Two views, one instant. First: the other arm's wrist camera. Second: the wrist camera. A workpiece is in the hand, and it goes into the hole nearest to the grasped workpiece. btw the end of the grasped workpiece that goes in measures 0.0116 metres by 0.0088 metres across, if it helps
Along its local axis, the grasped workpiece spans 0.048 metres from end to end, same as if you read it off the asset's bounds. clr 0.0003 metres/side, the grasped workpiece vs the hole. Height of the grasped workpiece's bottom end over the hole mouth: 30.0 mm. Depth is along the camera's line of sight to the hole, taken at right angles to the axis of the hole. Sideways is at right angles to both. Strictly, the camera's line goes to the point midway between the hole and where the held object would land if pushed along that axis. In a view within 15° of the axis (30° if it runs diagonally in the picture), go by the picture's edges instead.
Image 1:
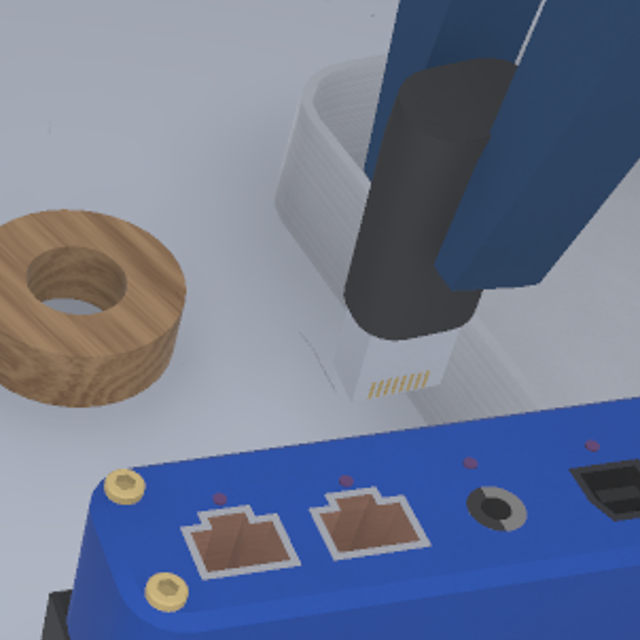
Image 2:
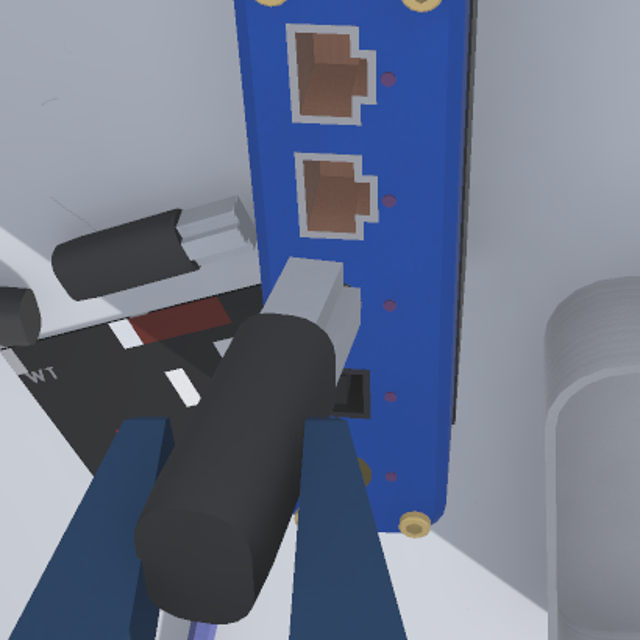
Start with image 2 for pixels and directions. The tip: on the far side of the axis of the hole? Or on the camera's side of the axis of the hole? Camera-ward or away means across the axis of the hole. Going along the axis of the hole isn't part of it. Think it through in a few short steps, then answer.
Image 2: tip at (317, 299), hole at (330, 197)
Image 1: tip at (385, 375), hole at (369, 527)
Let g be the gap along the axis, d the offset away from image 2's camera, and s the offset to the right in image 2
s ≈ 1.2 mm
In image 2 it looks 12.6 mm out along the axis: 0.57 g + 0.82 d - 0.01 s = 12.6
In image 1 it looks -5.4 mm across the axis (right is positive): 0.89 d - 0.45 s = -5.4
Solving: g = 30.0 mm, d = -5.5 mm
Final answer: camera's side

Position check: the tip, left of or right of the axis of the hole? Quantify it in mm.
1.2 mm right

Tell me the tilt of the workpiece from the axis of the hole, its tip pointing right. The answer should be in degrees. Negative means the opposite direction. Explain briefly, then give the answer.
Tip at (317, 299)
30 mm back along its center line: (250, 446)
If it were straight, that would be at (280, 476)
The difference has a component of 35.7 px left
At about 9.59 px/mm, that's 35.7 / 9.59 = 3.7 mm
Its rear end leans asin(3.7 / 30) = 7° that way, so its tip points right
Final answer: +7

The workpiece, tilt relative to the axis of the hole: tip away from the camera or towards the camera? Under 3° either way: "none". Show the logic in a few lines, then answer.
If it were straight, the workpiece would be seen about 39° from end-on
It's seen about 34° from end-on
Its rear end leans 39 - 34 = 5° towards the camera, so its tip points away from the camera
Final answer: away

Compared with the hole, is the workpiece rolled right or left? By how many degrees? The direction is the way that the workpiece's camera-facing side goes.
0°
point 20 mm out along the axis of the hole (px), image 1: (408, 434)
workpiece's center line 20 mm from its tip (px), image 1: (416, 275)
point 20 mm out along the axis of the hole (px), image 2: (311, 281)
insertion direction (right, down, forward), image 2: [0.08, -0.68, 0.73]
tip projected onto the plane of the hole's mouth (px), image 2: (345, 168)
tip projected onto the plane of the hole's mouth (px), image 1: (329, 519)

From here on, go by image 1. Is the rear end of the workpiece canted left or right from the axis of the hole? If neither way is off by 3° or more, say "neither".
neither

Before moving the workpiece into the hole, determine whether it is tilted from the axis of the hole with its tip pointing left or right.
right
